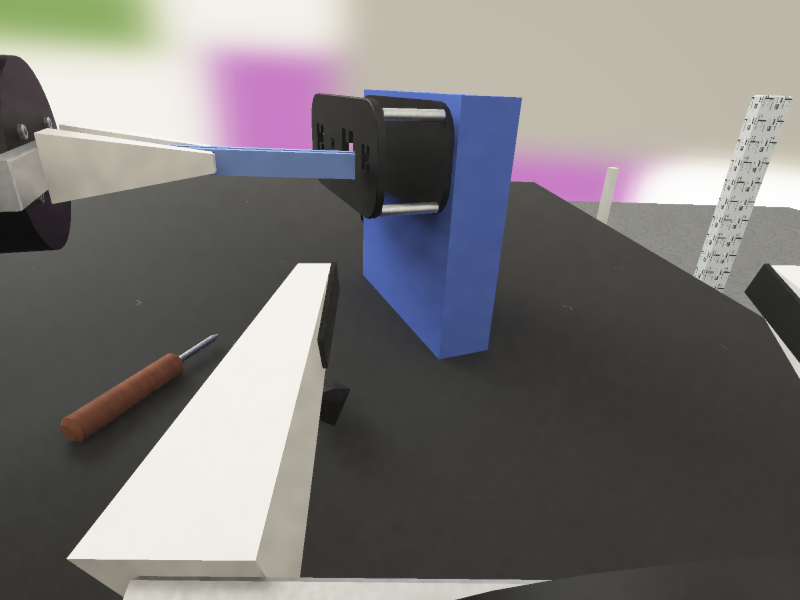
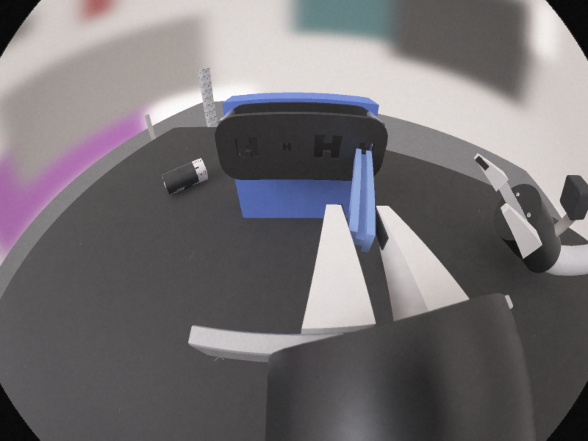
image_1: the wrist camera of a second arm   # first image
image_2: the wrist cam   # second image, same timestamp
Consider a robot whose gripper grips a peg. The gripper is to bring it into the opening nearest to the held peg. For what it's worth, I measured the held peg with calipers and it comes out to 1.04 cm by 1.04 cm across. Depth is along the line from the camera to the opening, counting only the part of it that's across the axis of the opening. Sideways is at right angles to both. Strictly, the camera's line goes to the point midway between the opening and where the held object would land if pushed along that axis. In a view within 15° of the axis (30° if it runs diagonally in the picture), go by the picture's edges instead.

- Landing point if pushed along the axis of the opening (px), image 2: [361, 154]
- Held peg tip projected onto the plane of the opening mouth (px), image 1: [363, 164]
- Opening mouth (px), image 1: [365, 158]
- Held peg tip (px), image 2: [362, 156]

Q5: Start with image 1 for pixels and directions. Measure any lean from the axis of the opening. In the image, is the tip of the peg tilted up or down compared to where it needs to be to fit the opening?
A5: down

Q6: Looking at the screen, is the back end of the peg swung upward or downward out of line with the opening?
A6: upward

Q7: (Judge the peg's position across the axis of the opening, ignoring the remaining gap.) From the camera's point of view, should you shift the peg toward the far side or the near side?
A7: The near side

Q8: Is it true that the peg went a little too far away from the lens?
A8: Yes
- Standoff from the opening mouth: 3.9 mm

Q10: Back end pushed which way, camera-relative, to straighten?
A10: Toward the camera.

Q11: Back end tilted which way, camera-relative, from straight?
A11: Away from the camera.
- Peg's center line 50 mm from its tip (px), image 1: [236, 161]
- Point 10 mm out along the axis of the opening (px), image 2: [370, 156]
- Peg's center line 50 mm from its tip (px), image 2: [361, 199]
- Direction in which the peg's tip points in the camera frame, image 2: [0.28, -0.67, 0.69]
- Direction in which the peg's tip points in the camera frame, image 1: [0.99, -0.01, 0.13]
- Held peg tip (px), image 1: [354, 165]

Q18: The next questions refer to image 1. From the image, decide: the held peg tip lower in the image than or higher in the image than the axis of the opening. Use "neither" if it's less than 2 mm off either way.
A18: Lower

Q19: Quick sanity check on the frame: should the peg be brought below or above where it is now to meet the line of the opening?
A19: Above
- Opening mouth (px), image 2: [366, 150]
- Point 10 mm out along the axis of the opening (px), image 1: [343, 158]

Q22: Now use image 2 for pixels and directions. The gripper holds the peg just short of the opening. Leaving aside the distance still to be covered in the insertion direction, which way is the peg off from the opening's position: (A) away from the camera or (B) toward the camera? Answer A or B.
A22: A

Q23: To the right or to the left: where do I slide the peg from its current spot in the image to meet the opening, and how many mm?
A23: To the right, 4.5 mm
